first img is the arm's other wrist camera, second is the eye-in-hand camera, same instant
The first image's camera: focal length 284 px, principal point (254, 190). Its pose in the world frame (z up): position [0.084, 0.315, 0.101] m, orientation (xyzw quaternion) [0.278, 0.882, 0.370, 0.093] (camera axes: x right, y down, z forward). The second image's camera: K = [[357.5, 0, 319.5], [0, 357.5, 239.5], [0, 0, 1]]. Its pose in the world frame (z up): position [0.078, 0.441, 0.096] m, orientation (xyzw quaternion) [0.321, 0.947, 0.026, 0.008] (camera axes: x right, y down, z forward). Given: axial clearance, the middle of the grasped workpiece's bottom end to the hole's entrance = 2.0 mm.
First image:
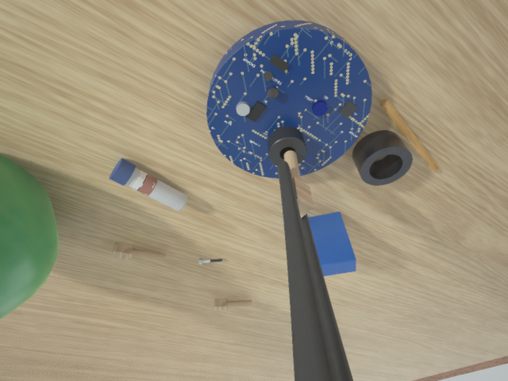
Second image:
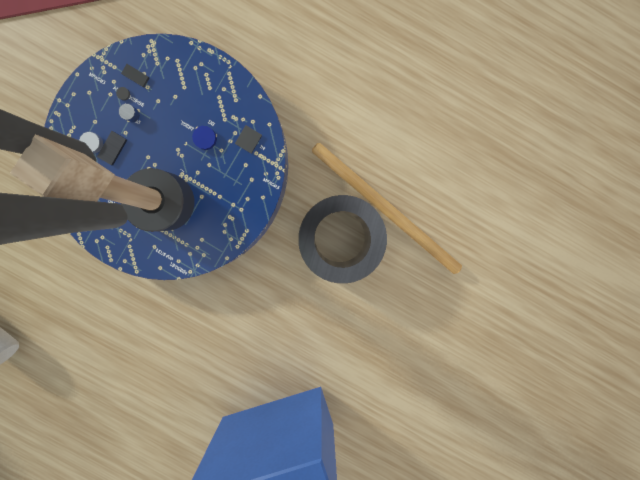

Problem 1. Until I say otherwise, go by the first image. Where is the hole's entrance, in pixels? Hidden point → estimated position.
(287, 153)

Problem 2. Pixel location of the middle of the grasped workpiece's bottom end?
(290, 155)

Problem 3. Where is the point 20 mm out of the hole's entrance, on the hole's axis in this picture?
(293, 179)

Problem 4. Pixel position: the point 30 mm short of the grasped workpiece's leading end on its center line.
(295, 191)

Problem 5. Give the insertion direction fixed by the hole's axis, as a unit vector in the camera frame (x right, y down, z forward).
[-0.04, -0.70, 0.71]

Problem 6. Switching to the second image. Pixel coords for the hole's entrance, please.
(151, 200)

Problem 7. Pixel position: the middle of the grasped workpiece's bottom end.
(151, 199)

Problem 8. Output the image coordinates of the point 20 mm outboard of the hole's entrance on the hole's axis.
(115, 195)

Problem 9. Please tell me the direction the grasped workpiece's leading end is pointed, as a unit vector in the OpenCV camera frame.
[0.07, 0.05, 1.00]

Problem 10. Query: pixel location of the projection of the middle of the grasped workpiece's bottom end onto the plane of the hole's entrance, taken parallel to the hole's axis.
(154, 200)

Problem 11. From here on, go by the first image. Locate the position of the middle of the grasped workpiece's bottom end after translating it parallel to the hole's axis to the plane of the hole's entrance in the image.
(289, 153)

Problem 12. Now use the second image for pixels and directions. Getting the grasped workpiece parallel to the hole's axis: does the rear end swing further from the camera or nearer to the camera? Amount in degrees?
Nearer, 5°

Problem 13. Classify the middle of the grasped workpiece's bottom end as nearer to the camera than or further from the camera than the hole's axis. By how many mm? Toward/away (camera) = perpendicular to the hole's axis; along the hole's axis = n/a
Nearer, 1 mm

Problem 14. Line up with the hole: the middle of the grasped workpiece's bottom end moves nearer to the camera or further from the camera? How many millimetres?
Further, 1 mm

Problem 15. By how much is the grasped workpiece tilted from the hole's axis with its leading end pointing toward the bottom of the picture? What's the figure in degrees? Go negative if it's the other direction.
+6

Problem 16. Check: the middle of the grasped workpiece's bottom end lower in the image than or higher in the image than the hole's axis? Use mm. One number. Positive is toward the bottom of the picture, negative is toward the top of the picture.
0

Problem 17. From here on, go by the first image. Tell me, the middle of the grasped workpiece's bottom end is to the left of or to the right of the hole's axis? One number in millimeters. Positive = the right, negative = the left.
+1

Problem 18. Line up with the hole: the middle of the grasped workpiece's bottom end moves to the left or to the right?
Left

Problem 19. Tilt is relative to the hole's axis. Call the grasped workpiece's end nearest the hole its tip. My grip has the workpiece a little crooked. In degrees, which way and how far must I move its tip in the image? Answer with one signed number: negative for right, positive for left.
2°

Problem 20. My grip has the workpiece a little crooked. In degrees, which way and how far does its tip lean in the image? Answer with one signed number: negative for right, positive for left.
-2°
